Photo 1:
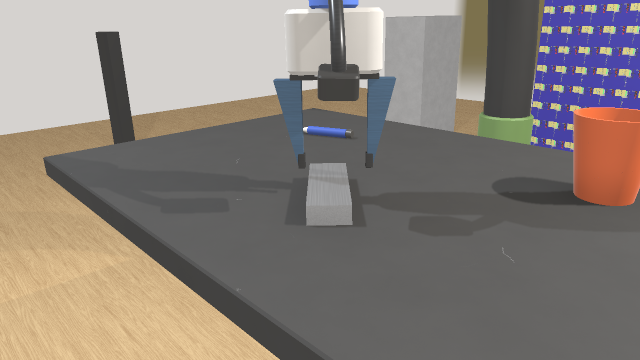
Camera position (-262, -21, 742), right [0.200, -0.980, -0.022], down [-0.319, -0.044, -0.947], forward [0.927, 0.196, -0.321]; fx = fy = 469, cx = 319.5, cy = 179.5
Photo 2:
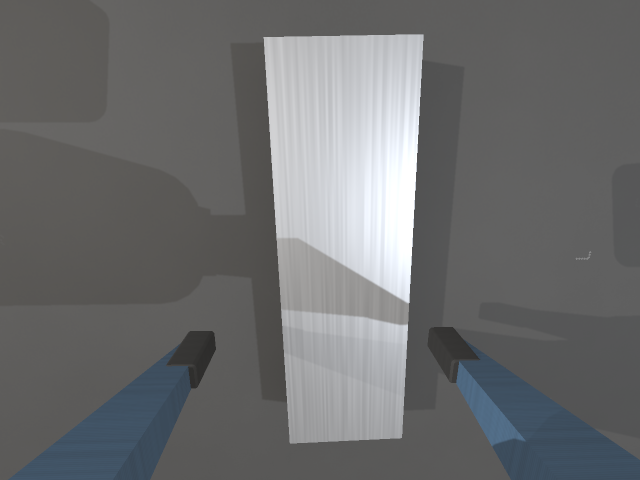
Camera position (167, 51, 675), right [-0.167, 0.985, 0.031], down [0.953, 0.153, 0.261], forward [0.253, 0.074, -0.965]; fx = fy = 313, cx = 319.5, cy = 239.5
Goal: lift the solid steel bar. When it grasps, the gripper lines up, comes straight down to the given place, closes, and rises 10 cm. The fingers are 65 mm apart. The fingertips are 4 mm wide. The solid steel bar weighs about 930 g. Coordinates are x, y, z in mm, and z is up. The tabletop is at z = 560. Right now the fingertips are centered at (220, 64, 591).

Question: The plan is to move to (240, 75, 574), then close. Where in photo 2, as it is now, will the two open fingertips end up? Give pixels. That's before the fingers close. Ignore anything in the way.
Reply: (255, 364) and (427, 361)

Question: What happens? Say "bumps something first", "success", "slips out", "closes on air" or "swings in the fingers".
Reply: swings in the fingers

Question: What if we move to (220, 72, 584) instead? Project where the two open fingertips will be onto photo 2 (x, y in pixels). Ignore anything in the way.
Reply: (246, 332) and (444, 329)
